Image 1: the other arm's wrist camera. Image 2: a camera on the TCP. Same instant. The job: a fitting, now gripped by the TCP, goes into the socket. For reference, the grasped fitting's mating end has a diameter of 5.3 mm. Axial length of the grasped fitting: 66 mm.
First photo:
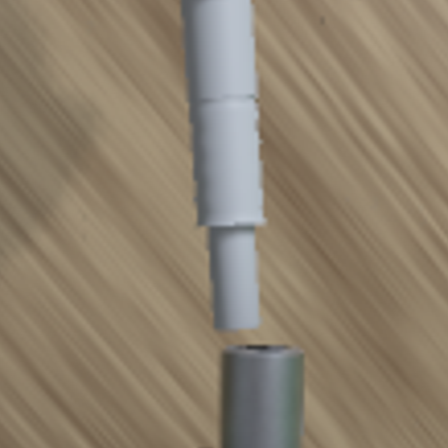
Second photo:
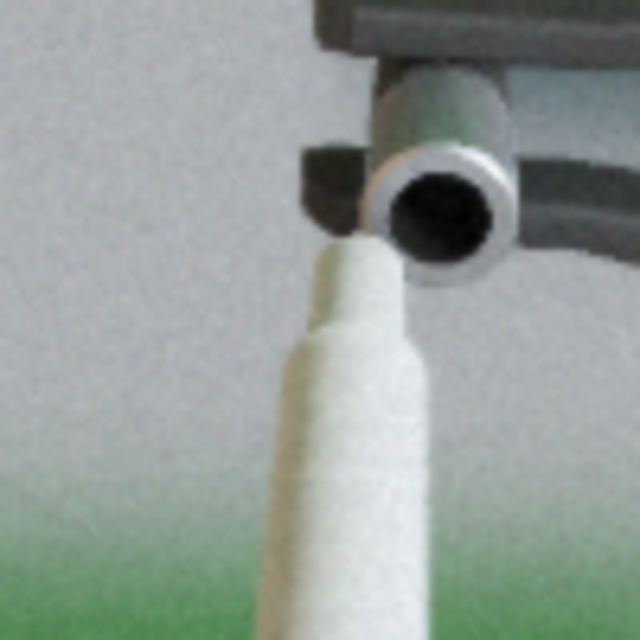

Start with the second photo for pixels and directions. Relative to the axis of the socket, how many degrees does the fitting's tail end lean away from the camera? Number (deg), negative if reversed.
4.8

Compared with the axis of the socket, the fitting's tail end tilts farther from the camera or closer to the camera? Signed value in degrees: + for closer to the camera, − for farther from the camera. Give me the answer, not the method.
-4.8

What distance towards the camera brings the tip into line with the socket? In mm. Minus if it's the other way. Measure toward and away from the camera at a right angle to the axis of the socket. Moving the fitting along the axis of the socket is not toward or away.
2.8

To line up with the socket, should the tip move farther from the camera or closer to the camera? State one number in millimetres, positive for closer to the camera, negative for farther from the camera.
2.8

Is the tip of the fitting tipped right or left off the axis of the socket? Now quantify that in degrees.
1.1° left
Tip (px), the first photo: (237, 328)
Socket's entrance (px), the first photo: (263, 348)
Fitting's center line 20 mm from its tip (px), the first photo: (225, 148)
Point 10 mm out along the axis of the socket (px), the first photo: (265, 256)
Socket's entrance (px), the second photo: (440, 219)
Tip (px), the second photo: (358, 272)
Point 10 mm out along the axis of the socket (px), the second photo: (439, 296)
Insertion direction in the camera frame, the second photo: [0.05, -0.47, 0.88]
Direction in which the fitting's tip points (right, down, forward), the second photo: [0.04, -0.54, 0.84]
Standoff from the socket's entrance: 1.9 mm
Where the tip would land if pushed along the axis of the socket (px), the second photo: (359, 258)
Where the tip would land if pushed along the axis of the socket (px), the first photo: (236, 344)
